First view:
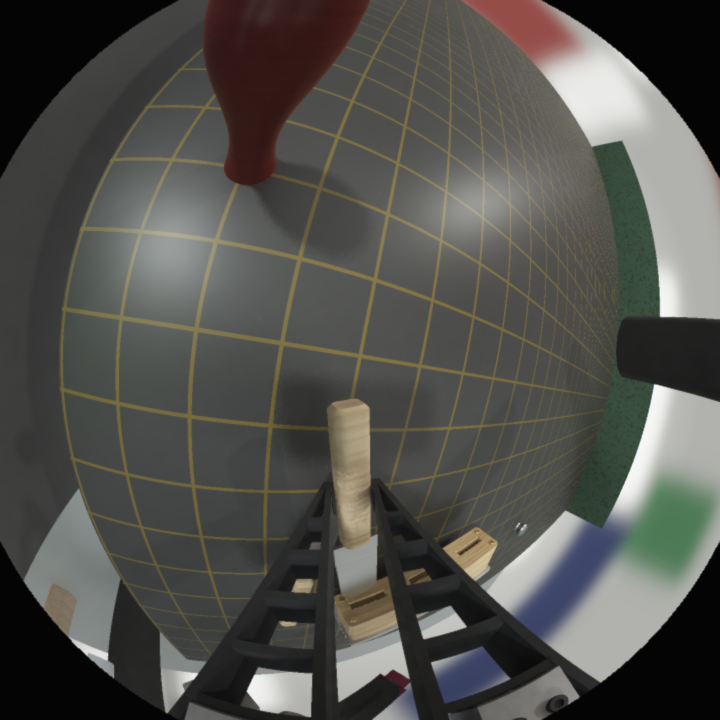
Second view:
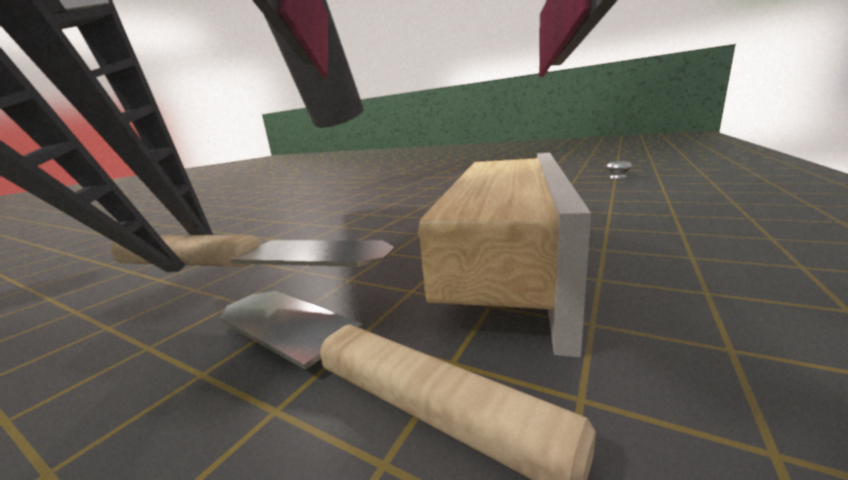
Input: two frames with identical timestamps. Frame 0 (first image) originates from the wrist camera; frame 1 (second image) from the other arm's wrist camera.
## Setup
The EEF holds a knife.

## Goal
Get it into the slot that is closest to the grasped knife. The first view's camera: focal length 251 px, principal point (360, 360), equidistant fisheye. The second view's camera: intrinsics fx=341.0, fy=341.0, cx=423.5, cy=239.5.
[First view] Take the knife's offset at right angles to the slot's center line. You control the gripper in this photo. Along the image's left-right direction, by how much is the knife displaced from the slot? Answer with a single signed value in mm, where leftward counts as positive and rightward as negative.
+6.3 mm

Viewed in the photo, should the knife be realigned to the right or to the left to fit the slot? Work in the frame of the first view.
Right

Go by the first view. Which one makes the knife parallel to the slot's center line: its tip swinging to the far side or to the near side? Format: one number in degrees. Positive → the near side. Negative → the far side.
0

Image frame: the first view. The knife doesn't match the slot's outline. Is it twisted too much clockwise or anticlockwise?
anticlockwise

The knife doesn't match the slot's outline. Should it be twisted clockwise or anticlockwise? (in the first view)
clockwise

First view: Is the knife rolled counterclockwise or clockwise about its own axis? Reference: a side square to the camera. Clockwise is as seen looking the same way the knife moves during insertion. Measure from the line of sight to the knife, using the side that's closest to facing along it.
Counterclockwise

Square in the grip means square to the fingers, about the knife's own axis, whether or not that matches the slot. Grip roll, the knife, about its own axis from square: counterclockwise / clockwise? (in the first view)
Counterclockwise

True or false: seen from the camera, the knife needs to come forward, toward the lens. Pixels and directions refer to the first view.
False

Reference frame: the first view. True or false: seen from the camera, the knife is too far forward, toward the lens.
True
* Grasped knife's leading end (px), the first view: (359, 593)
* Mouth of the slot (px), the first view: (368, 599)
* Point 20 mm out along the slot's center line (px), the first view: (367, 589)
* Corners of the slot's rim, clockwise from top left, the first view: (349, 603), (383, 590), (386, 595), (351, 608)
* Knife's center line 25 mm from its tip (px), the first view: (357, 577)
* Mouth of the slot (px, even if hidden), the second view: (437, 246)
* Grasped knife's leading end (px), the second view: (389, 253)
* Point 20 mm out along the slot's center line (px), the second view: (391, 246)
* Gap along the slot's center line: 18.6 mm
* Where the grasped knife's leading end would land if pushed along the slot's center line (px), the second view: (434, 253)
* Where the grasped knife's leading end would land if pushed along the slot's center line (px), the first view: (359, 602)
